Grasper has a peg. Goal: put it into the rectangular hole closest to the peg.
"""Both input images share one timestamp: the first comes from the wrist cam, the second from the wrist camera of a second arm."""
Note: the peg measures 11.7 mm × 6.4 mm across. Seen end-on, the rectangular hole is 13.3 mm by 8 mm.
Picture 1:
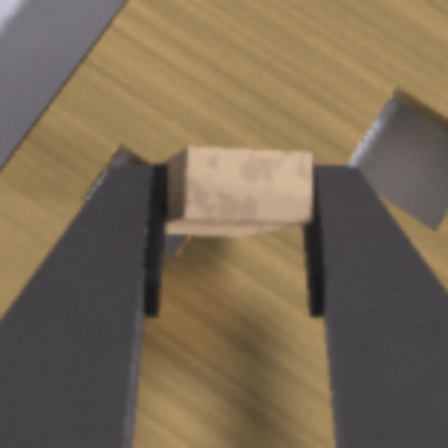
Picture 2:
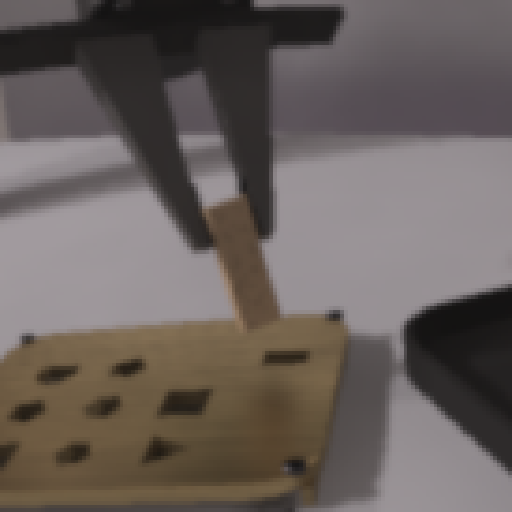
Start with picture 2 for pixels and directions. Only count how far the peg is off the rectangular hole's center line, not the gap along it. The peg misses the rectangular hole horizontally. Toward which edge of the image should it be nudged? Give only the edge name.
right
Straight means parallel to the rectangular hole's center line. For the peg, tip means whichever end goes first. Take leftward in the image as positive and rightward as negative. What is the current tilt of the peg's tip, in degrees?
-8°
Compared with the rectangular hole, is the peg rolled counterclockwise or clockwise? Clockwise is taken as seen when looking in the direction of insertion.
Counterclockwise
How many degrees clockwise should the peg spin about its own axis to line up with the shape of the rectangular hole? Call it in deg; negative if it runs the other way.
33
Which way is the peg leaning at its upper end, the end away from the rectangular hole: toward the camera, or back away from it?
Back away from it
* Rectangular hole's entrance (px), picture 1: (146, 200)
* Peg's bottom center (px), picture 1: (191, 206)
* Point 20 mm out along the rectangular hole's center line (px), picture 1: (152, 154)
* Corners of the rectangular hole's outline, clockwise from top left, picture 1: (120, 143), (210, 203), (173, 258), (82, 196)
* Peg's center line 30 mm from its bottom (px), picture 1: (237, 189)
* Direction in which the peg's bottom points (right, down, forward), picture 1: [-0.17, 0.23, 0.96]
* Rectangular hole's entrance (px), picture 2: (286, 357)
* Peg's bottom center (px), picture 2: (260, 324)
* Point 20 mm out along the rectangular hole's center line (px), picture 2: (276, 293)
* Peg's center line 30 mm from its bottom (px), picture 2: (230, 223)
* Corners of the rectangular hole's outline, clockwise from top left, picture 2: (266, 352), (310, 349), (306, 362), (261, 365)
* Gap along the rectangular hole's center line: 10.8 mm
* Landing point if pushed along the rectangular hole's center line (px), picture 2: (266, 358)
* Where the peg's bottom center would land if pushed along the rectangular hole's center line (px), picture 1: (185, 228)
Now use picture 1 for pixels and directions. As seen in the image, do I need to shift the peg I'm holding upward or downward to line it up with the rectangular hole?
upward
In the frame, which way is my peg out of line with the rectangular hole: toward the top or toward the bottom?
bottom
